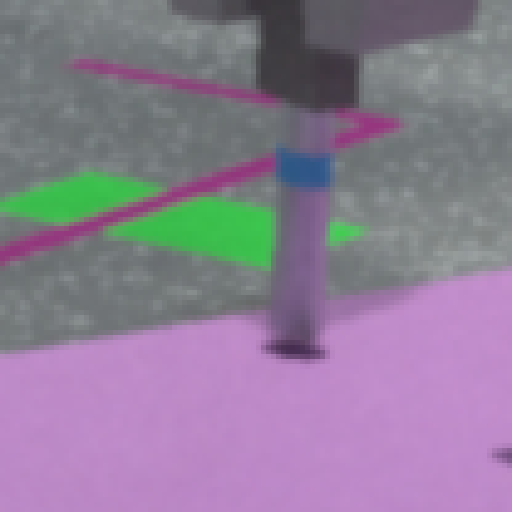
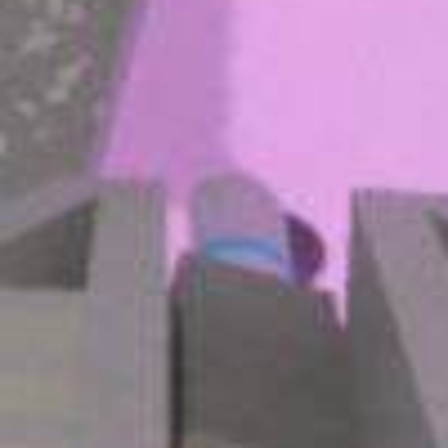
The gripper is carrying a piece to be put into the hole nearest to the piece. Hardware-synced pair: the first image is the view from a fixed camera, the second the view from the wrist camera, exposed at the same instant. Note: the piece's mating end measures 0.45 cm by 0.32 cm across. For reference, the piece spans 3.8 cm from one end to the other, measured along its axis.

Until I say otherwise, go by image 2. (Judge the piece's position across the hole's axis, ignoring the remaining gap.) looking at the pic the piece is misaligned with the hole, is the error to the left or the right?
to the left

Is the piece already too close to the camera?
Yes

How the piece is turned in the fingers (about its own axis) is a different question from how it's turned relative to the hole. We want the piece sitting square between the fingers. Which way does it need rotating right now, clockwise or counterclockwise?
It needs rotating counterclockwise, by 13.8°.

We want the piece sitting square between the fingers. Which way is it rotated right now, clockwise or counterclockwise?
Right now it's rotated clockwise, by 13.8°.

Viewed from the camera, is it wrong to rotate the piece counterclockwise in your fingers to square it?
No
